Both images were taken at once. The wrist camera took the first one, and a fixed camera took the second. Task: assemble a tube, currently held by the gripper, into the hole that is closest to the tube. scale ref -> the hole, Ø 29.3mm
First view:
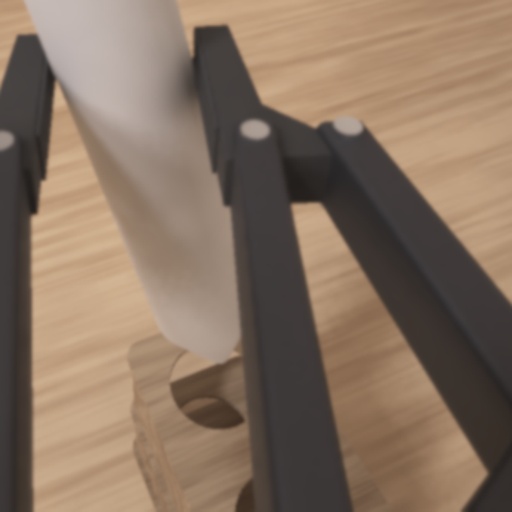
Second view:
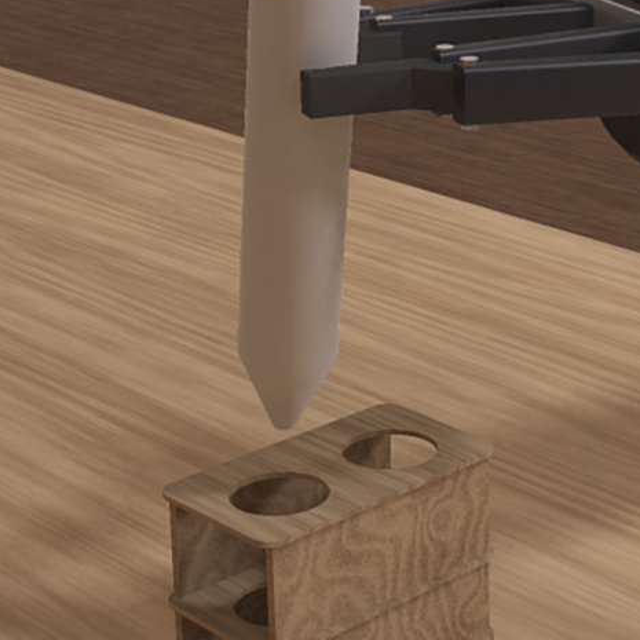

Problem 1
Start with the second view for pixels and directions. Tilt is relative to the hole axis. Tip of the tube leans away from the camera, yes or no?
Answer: Yes
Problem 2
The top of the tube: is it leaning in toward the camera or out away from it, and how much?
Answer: In toward the camera, 12 degrees
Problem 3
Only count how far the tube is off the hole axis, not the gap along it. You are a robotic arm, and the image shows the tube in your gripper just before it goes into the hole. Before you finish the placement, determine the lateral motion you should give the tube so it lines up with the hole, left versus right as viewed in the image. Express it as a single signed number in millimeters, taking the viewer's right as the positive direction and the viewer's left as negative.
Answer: -2 mm
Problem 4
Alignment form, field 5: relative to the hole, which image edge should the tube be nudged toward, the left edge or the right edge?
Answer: Left edge
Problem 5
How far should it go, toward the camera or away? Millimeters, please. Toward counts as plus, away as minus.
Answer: +1 mm
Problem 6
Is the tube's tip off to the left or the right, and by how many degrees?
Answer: The left, 4°
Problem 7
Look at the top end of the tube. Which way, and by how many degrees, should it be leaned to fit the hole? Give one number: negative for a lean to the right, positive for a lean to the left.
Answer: +4°
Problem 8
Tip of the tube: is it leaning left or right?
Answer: Left.
